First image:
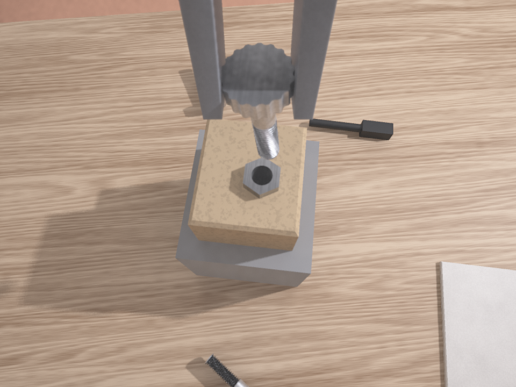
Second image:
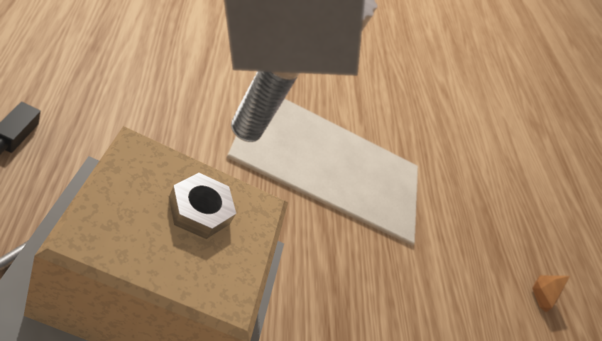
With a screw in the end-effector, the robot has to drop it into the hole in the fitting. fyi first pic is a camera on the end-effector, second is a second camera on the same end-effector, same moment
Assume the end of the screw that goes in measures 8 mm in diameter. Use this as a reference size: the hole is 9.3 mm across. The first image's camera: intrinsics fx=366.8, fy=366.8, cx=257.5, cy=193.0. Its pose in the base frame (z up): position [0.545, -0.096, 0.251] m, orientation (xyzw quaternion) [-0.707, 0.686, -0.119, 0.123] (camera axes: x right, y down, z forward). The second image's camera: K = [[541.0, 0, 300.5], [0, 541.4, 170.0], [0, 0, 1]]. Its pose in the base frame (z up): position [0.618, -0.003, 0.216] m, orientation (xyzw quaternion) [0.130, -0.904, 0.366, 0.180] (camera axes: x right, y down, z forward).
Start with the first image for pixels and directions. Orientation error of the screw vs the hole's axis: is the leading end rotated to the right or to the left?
right

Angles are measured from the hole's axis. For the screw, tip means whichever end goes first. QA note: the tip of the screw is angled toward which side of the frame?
Right

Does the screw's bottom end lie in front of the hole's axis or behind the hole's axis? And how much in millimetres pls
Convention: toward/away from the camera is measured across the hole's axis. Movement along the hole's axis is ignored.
in front, 1.1 mm

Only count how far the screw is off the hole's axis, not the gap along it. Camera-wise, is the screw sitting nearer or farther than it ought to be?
nearer
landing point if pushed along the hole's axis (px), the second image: [211, 195]
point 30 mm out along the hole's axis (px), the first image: [262, 142]
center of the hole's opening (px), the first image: [261, 175]
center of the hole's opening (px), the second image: [205, 199]
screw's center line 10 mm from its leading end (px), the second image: [261, 102]

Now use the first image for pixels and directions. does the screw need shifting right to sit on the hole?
no

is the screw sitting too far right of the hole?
yes
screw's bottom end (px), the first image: [268, 150]
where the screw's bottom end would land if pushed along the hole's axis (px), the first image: [266, 177]
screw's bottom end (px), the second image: [246, 129]
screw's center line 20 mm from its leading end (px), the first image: [264, 121]
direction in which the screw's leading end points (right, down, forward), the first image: [0.09, 0.33, 0.94]
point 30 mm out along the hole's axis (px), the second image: [245, 122]
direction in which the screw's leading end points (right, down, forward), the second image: [-0.41, 0.54, 0.73]
